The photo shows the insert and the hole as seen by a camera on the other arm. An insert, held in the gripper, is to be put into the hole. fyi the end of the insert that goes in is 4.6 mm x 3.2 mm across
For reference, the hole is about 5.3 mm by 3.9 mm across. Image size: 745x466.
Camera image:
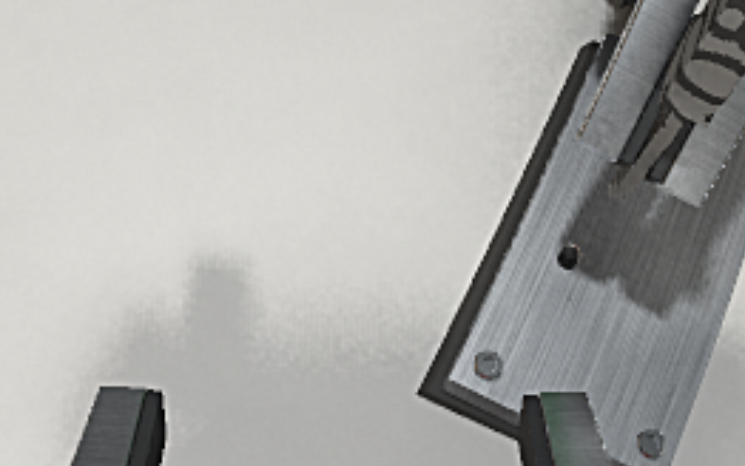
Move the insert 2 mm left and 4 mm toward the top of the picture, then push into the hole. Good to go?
Not yet. That move goes the wrong way. Tilt the insert's back end 3.4° left and 5.8° toward the bottom of the picture, pivoting on its leading end. Turn it 2.8° clockwise, as seen from its back end. Shift the insert 2 mm left and 4 mm toward the bottom of the picture. Then slide it straight in.
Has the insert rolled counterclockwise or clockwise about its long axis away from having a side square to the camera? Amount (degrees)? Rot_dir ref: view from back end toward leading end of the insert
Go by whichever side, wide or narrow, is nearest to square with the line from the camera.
Can't tell exactly from this view: somewhere between 2.0° clockwise and 28.0° counterclockwise. A closer look or another angle would help.
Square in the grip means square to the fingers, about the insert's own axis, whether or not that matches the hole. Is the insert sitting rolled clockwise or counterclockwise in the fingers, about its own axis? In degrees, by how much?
Can't tell exactly from this view: probably between 11.0° clockwise and 20.0° counterclockwise. I'd look again from closer, or from another side.
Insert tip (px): (616, 189)
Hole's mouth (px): (569, 256)
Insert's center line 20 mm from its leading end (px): (660, 129)
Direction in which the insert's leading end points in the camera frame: [-0.17, 0.56, 0.81]
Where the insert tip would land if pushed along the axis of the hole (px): (577, 238)
